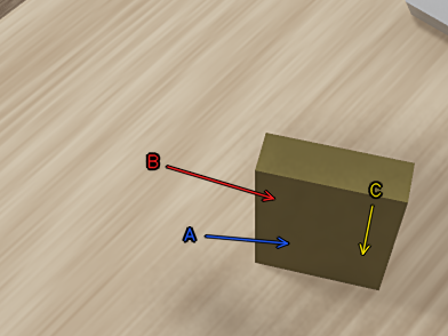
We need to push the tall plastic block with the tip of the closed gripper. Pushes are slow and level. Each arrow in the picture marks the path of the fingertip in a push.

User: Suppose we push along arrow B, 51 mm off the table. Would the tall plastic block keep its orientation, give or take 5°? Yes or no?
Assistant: Yes
